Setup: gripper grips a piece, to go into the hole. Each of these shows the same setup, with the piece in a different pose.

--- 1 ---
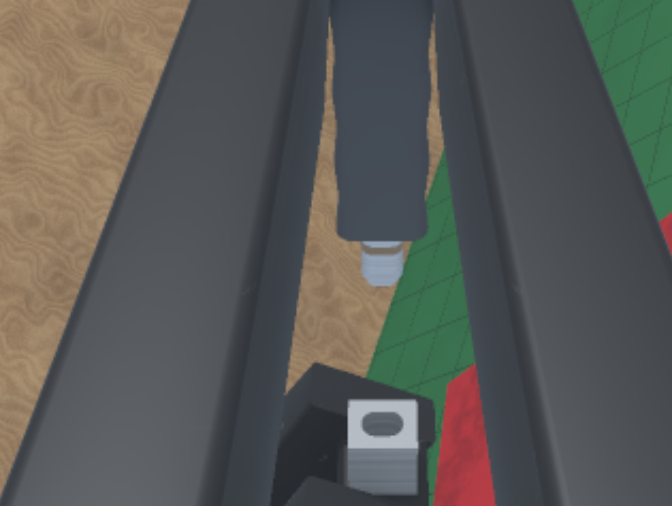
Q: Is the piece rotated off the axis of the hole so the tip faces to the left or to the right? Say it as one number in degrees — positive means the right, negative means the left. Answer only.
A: 0
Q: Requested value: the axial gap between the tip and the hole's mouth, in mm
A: 26 mm

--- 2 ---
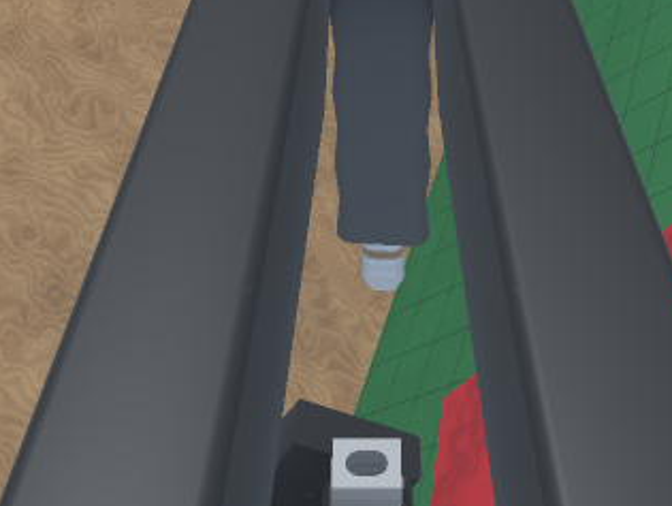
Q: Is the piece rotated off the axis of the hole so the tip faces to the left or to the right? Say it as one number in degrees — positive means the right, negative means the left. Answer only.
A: 0
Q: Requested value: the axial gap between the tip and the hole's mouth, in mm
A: 30 mm

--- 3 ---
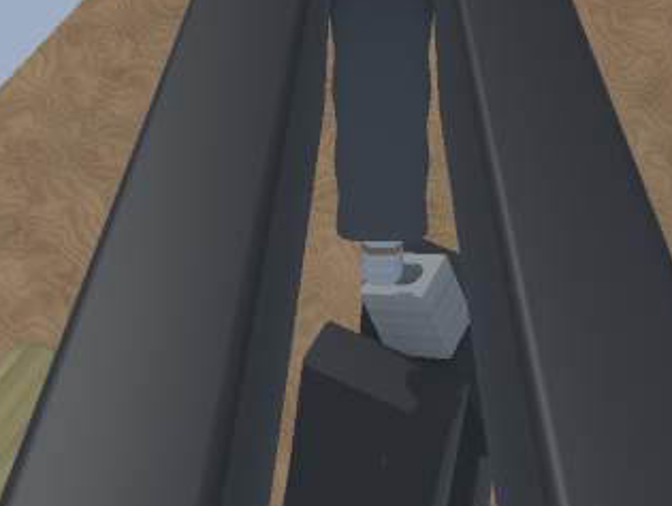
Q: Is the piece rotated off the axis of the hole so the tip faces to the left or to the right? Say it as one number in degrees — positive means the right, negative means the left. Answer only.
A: -16
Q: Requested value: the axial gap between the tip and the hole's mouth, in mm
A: 2 mm

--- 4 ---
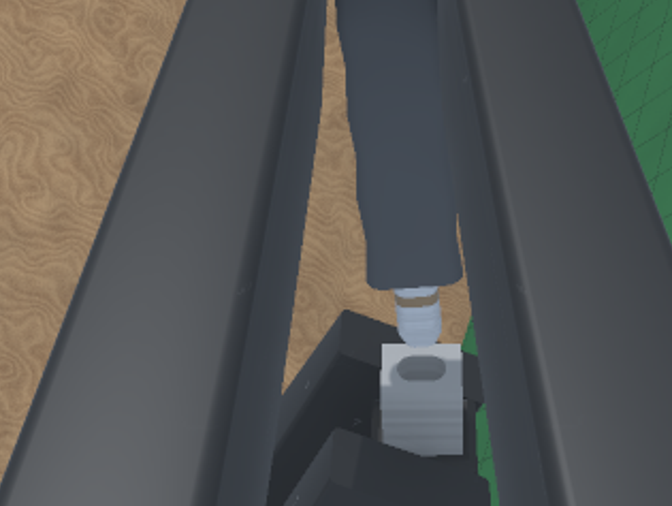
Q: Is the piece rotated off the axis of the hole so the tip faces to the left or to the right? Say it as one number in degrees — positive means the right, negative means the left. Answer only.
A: 3
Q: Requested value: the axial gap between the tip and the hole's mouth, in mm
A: 3 mm

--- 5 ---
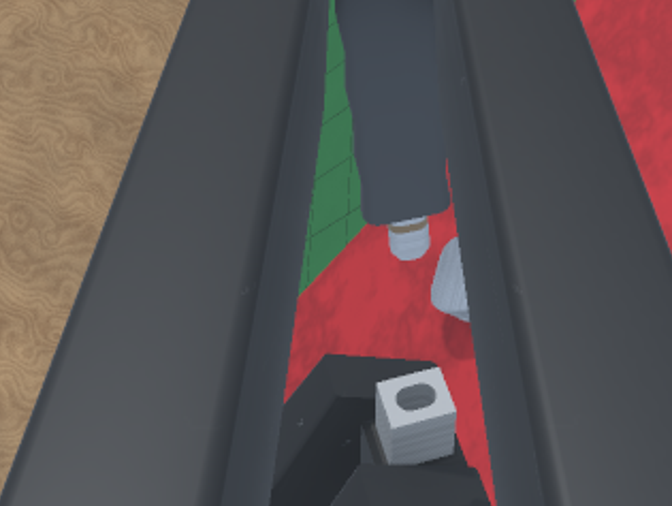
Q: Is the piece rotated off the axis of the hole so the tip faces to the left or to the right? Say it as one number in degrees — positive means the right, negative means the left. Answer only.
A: 5
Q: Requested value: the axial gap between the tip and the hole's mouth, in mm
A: 27 mm

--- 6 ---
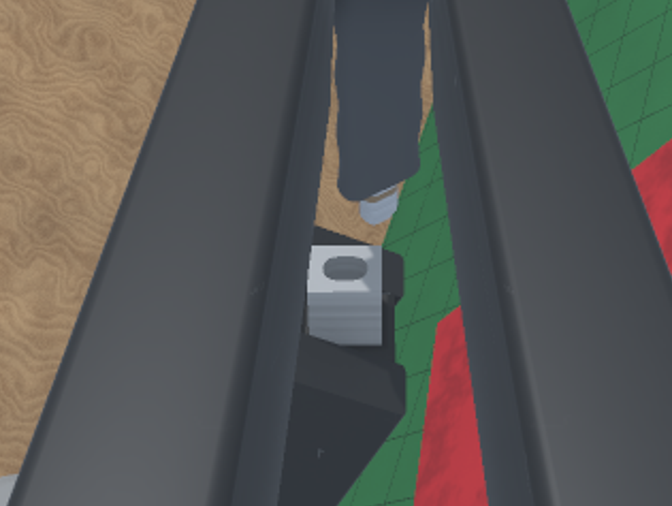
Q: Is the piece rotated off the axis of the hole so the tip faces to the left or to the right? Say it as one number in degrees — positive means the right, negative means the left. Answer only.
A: 0
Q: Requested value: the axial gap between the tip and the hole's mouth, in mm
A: 3 mm

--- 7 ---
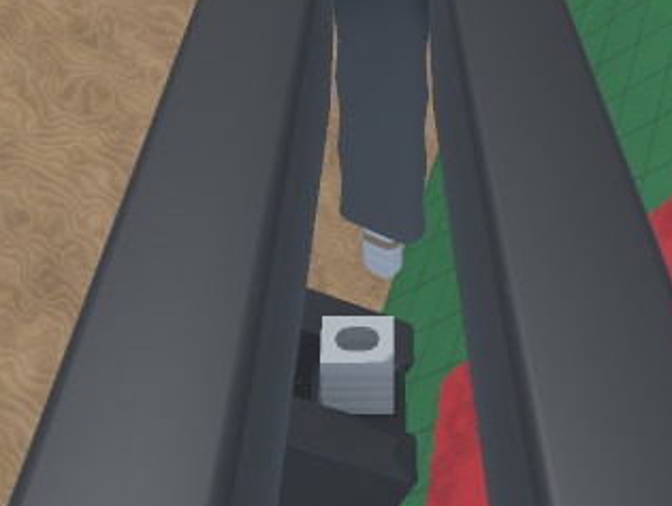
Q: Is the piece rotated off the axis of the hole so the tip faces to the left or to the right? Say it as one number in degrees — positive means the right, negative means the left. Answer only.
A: 0
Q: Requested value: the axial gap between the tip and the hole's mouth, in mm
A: 12 mm

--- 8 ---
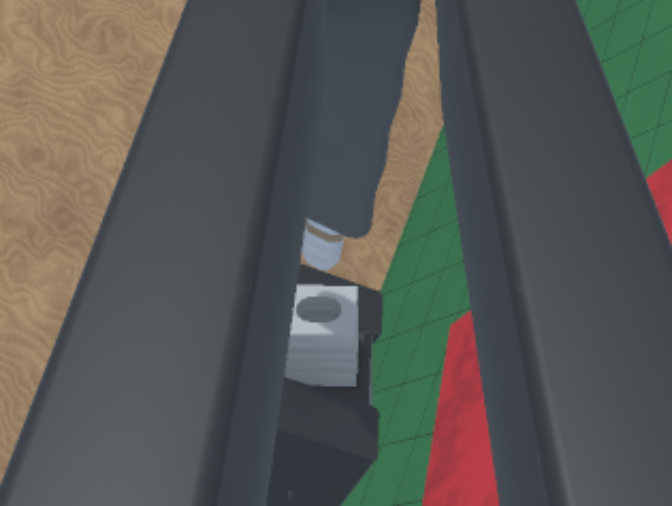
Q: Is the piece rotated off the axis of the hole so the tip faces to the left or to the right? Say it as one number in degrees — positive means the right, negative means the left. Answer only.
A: -9
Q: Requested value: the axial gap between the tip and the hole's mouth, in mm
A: 5 mm
